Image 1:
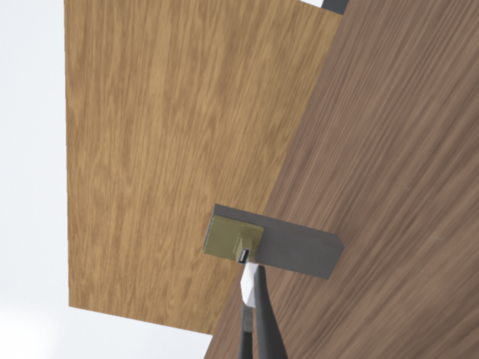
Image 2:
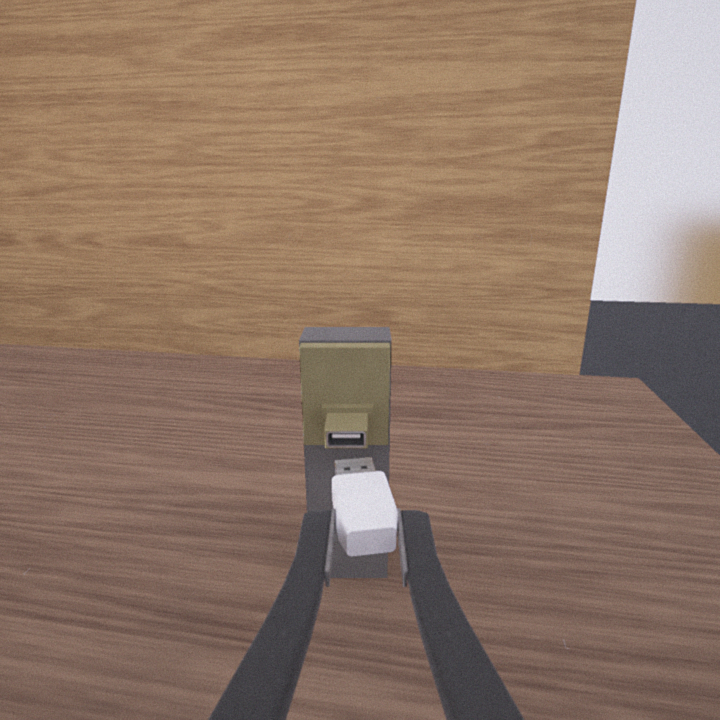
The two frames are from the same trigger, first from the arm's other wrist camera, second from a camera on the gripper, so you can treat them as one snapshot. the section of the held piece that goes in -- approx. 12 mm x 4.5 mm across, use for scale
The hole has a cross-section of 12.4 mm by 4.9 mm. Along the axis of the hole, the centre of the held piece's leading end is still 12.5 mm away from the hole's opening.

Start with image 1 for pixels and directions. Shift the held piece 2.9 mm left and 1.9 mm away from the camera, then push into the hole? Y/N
No. Tilt the held piece's tail end 4° left and 8° away from the camera, pivoting on its tip. Then make that move, and guide it straight in.
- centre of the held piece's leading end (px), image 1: [248, 264]
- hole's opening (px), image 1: [244, 256]
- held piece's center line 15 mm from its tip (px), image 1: [251, 276]
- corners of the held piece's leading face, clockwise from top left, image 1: [248, 256], [254, 257], [249, 273], [243, 272]
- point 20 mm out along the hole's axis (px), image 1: [245, 274]
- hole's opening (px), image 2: [346, 439]
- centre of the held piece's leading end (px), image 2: [353, 464]
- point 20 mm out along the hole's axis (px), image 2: [343, 471]
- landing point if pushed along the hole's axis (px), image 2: [354, 444]
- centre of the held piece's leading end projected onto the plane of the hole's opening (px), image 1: [247, 253]
